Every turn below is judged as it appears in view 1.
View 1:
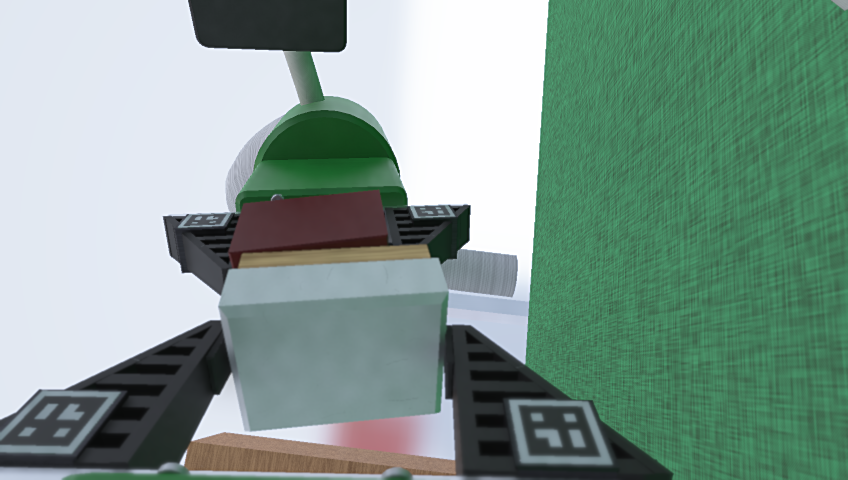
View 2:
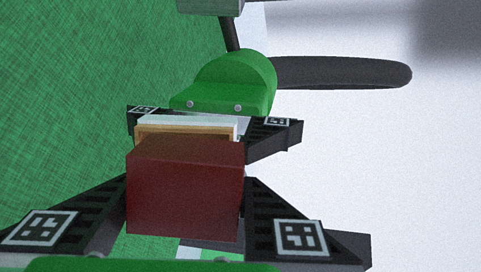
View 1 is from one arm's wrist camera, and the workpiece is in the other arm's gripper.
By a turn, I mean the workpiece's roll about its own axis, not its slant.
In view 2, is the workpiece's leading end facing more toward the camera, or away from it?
away
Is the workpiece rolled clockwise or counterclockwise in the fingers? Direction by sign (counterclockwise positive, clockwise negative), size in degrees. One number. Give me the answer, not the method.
4.0
